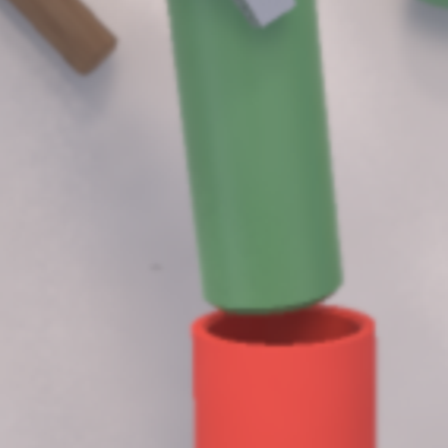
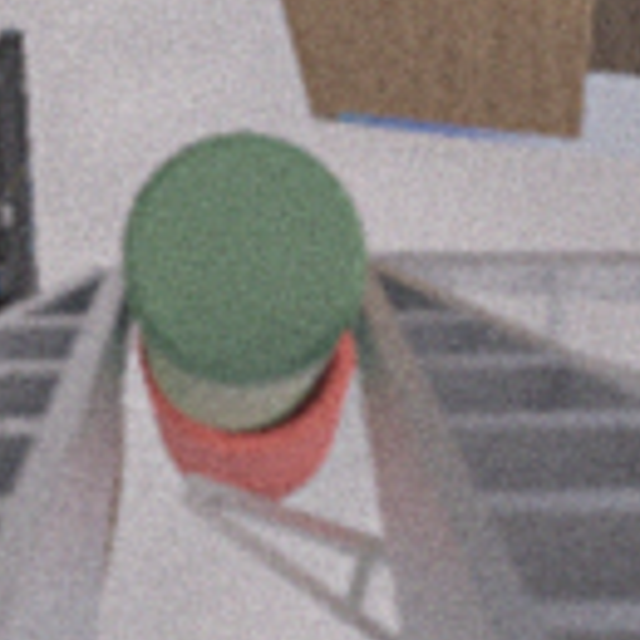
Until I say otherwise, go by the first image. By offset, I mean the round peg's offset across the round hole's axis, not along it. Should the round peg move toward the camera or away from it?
toward
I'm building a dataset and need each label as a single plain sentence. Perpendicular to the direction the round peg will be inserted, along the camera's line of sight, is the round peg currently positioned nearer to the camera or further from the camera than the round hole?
It is positioned further from the camera.
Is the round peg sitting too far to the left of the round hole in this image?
Yes
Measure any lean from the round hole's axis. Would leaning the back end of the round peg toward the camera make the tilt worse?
Yes
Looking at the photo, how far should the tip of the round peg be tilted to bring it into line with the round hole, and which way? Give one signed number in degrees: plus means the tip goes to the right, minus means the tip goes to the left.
-5°
